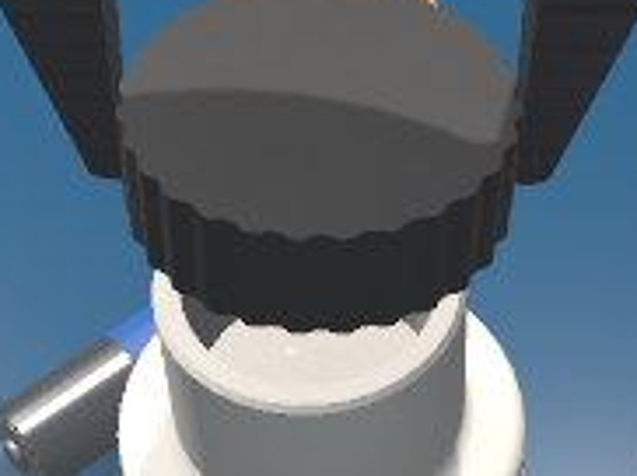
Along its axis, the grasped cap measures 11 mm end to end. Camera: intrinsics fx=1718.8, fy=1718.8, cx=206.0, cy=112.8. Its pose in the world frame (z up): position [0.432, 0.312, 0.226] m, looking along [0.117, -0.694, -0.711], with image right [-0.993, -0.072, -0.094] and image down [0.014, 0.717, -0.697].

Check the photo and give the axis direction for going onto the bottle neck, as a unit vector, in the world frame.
[0.00, 0.00, -1.00]
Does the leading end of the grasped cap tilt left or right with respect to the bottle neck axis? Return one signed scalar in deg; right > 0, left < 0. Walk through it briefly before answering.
Leading end at (317, 190)
10 mm back along its center line: (317, 106)
If it were straight, that would be at (312, 113)
The difference has a component of 6.2 px right
At about 11.6 px/mm, that's 6.2 / 11.6 = 0.5 mm
Its top leans asin(0.5 / 10) = 3° that way, so its leading end points left
So: -3
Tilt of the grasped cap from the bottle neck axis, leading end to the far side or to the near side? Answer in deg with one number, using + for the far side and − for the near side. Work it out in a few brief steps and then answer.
Leading end at (317, 190)
10 mm back along its center line: (317, 106)
If it were straight, that would be at (312, 113)
The difference has a component of 6.9 px to the far side
At about 8.27 px/mm, that's 6.9 / 8.27 = 0.8 mm
Its top leans asin(0.8 / 10) = 5° that way, so its leading end points to the near side
So: -5
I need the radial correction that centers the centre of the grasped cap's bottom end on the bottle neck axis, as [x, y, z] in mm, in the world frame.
[1.5, 0.1, 0.0]
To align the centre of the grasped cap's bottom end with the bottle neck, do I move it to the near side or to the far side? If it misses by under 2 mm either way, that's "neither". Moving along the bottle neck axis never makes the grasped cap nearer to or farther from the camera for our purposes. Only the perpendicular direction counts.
neither
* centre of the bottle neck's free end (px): (307, 278)
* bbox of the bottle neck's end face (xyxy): [158, 167, 460, 405]
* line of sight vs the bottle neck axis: 39 deg
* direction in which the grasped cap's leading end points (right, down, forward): [0.04, 0.76, 0.65]
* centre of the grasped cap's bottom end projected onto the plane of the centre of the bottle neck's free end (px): (323, 278)
